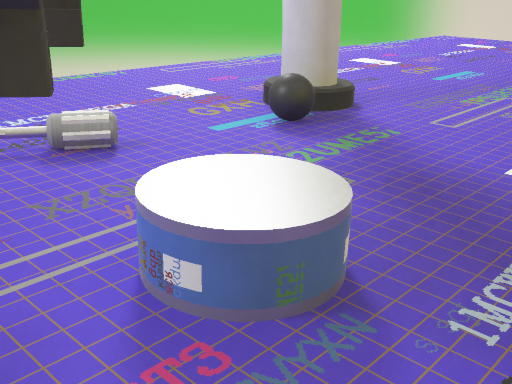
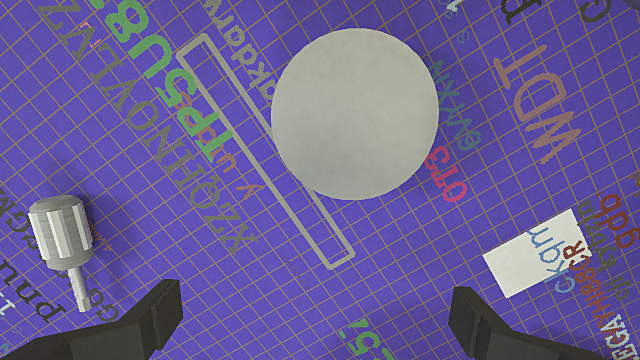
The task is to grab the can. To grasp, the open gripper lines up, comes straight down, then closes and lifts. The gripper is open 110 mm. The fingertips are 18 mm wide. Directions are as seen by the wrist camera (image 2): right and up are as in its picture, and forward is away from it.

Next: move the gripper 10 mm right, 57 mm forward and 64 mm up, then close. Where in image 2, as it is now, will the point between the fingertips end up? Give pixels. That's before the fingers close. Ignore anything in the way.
[333, 158]

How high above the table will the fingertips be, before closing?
9 mm

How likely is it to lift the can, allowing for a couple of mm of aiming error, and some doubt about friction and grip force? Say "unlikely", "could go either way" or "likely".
likely

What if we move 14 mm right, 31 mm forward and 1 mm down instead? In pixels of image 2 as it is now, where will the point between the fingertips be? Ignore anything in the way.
[343, 278]

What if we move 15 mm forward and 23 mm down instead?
[316, 336]
